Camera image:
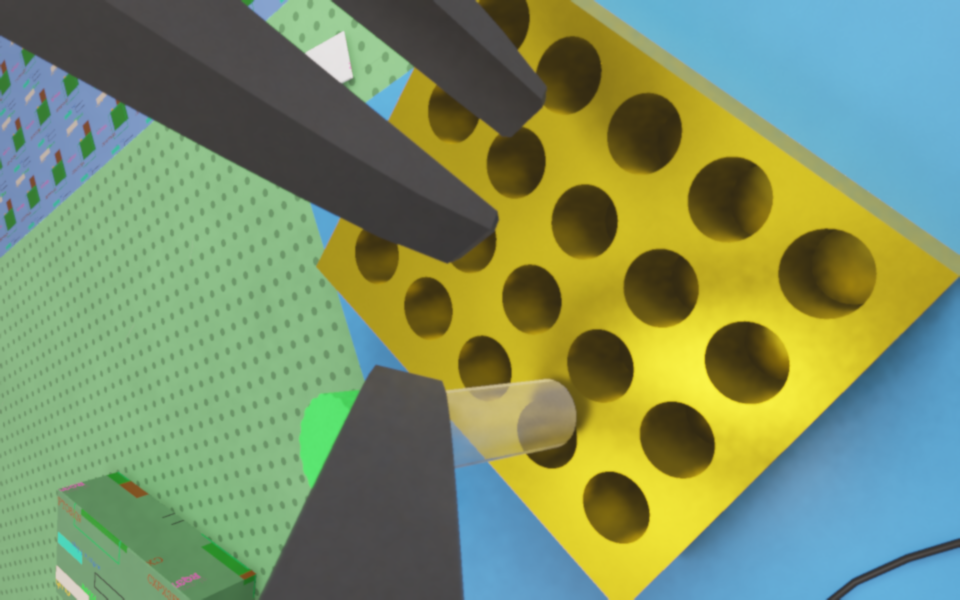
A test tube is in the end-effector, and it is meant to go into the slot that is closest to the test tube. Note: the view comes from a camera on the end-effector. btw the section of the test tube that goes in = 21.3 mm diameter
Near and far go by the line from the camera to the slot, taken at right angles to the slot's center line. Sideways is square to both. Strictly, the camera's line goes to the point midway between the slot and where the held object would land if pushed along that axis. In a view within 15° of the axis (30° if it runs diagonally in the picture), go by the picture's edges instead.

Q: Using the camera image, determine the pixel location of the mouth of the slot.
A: (546, 434)
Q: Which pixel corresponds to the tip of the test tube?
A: (551, 413)
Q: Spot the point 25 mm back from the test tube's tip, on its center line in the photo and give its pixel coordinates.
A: (496, 421)
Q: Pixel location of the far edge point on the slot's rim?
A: (520, 445)
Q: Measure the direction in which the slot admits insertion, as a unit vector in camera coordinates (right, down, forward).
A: [0.60, -0.10, 0.80]
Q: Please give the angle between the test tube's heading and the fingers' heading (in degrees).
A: 49°
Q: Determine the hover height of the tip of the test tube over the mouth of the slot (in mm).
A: 3.1 mm
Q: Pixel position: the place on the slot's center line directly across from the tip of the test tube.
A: (541, 436)
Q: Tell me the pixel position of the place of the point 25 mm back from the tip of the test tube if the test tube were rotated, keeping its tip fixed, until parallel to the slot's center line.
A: (506, 431)
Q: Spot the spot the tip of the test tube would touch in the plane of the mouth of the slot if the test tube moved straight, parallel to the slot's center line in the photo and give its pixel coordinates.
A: (556, 410)
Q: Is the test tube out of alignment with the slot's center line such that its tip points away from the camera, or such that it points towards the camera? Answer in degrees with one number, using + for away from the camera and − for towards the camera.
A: -6
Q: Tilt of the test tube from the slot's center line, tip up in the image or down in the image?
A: down
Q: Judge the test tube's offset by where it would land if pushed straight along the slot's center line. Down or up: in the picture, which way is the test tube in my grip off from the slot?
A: up
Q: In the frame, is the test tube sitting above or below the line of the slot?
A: Above
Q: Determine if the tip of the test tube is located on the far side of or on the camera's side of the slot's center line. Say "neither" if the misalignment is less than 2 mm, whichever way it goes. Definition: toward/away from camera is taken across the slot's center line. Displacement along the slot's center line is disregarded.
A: camera's side
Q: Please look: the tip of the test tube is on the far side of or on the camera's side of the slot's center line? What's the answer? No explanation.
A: camera's side
